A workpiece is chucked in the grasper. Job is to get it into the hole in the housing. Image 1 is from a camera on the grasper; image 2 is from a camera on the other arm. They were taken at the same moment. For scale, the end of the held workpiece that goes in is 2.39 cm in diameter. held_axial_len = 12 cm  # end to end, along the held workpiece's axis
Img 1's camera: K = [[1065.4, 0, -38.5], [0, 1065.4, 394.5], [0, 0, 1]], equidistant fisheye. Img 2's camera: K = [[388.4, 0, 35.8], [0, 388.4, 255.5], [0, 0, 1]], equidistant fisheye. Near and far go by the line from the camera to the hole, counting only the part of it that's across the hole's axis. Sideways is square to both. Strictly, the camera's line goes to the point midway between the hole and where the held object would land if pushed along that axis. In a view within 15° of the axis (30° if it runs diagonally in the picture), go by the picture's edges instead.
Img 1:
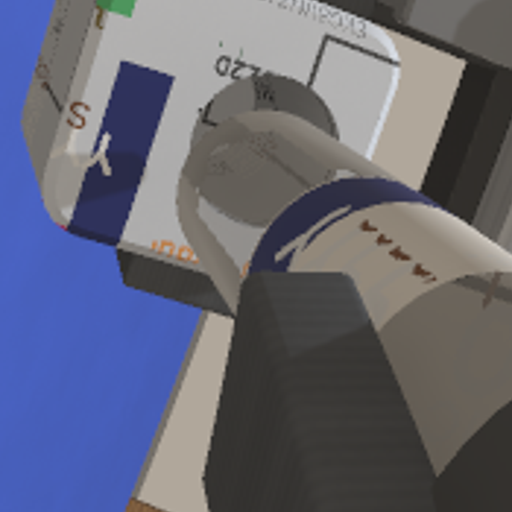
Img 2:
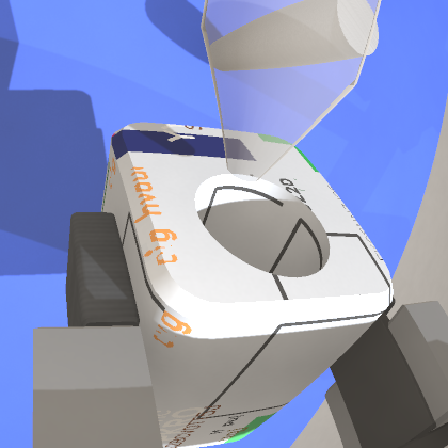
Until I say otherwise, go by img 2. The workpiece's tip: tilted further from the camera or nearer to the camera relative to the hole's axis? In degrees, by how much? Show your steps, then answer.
Tip at (243, 171)
20 mm back along its center line: (278, 58)
If it were straight, that would be at (278, 58)
The difference has a component of 0.2 px further from the camera
At about 1.26 px/mm, that's 0.2 / 1.26 = 0.2 mm
Its rear end leans asin(0.2 / 20) = 1° that way, so its tip points nearer to the camera
So: nearer, 1 degree

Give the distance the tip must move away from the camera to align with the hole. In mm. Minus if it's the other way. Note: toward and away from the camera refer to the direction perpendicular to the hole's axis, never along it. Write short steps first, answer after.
Img 2: tip at (243, 171), hole at (265, 218)
Img 1: tip at (227, 162), hole at (266, 152)
Let g be the gap along the axis, d the offset away from img 2's camera, and s the offset to the right in img 2
s ≈ -6.6 mm
In img 2 it looks 5.4 mm out along the axis: 0.84 g + 0.54 d + 0.03 s = 5.4
In img 1 it looks -3.8 mm out along the axis: 0.34 g - 0.89 d + 0.31 s = -3.8
Solving: g = 4.3 mm, d = 3.6 mm
So: -3.6
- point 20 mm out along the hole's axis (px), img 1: (303, 182)
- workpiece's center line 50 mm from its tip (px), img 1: (327, 262)
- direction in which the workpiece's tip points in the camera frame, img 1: [0.01, -0.42, 0.91]
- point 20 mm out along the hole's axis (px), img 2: (311, 109)
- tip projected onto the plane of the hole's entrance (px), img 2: (235, 191)
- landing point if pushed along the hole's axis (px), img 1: (220, 156)

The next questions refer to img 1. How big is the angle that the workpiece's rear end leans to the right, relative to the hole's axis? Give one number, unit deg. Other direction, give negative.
-1

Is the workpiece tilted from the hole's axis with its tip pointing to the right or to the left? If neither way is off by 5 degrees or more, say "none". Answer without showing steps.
none

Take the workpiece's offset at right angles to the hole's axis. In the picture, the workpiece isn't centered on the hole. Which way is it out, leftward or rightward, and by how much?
Leftward, 7.4 mm
